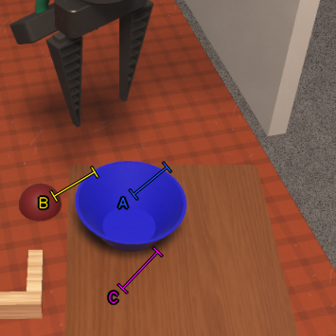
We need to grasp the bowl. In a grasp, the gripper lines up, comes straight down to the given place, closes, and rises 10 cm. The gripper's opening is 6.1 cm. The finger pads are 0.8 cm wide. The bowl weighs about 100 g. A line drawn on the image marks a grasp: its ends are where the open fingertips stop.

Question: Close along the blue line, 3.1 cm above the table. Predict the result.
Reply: It swings in the fingers, since they grip too far from its center of mass.
